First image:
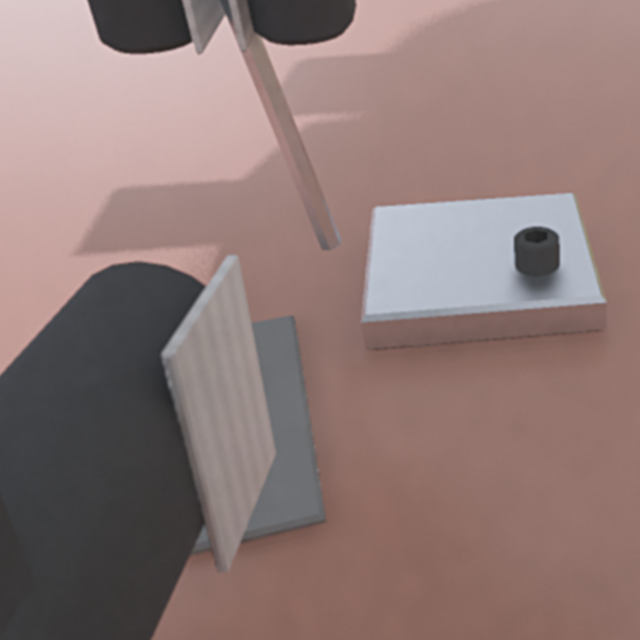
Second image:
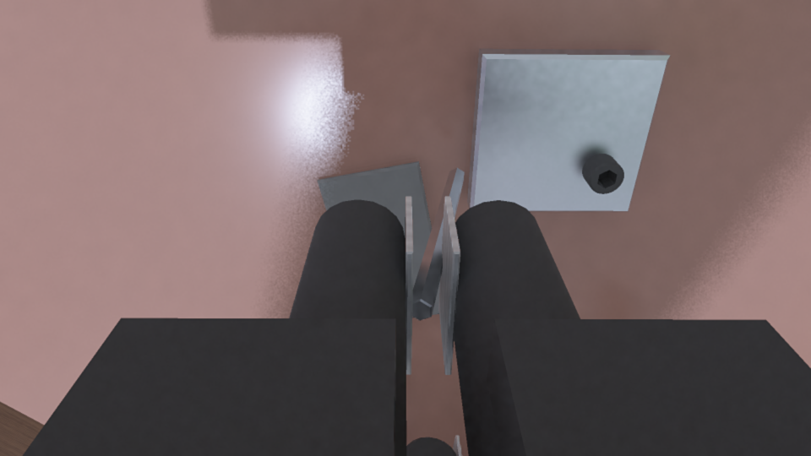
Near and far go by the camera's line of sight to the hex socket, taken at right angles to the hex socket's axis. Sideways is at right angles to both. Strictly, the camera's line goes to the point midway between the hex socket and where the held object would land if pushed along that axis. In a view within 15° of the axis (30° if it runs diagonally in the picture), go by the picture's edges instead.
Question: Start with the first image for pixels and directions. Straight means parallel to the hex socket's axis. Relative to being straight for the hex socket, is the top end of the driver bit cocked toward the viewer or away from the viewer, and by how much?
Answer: Away from the viewer, 4°

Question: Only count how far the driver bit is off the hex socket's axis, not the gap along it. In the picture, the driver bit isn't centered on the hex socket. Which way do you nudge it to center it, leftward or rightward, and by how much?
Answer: Rightward, 32 mm

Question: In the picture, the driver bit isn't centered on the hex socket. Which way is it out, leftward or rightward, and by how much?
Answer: Leftward, 32 mm

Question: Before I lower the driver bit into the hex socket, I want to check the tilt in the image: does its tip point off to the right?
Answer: Yes
